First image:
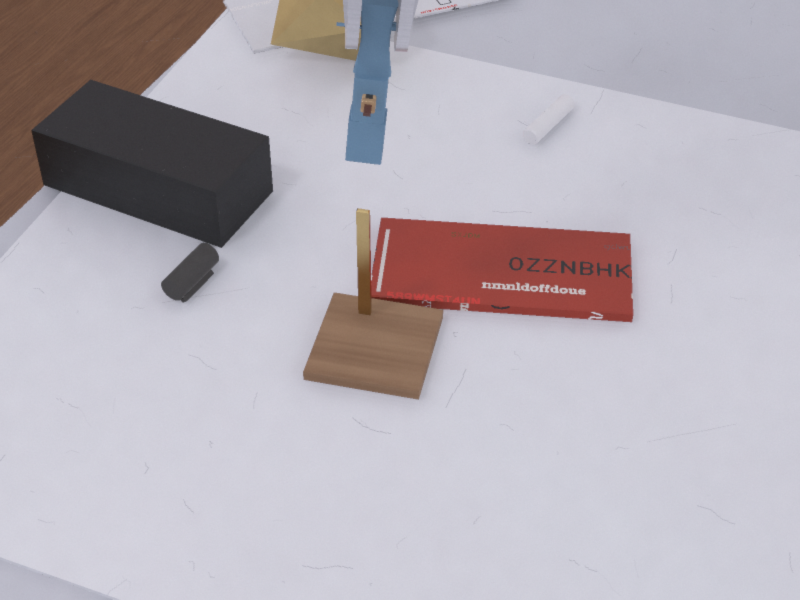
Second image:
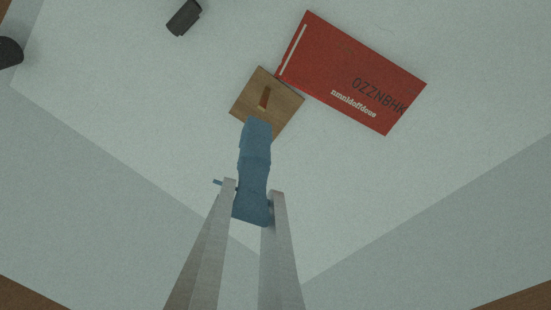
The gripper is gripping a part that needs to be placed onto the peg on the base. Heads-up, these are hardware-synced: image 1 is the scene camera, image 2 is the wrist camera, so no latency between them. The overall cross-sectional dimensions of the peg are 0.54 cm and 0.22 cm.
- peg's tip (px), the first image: (363, 209)
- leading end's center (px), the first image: (364, 154)
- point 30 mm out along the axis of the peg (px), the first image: (361, 150)
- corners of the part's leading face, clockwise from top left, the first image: (347, 143), (383, 148), (381, 165), (344, 161)
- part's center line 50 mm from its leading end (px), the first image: (374, 47)
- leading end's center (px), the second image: (256, 127)
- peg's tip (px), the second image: (261, 108)
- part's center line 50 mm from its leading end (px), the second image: (252, 181)
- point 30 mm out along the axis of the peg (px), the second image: (256, 125)
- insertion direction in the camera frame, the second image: [0.04, -0.47, 0.88]
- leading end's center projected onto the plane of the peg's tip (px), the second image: (261, 111)
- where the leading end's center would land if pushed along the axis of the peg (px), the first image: (365, 212)
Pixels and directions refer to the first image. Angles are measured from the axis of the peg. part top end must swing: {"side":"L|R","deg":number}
{"side":"L","deg":5.1}
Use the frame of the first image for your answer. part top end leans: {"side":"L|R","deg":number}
{"side":"R","deg":5.1}
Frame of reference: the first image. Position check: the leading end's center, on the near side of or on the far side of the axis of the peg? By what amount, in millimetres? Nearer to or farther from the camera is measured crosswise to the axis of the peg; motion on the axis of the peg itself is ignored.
near side, 2 mm
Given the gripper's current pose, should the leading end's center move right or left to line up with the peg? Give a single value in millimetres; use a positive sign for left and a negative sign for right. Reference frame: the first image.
1
